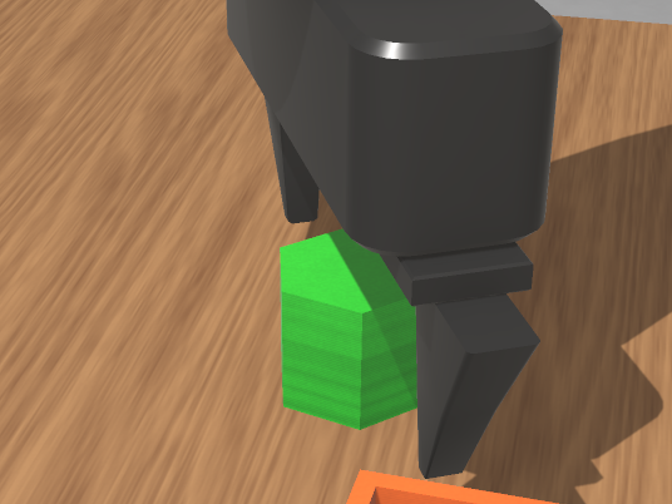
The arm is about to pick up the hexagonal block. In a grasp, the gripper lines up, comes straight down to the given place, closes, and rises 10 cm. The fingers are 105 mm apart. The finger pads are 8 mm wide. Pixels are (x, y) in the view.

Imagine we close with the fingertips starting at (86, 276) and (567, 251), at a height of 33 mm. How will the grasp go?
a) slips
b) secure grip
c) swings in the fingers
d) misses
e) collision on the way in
d
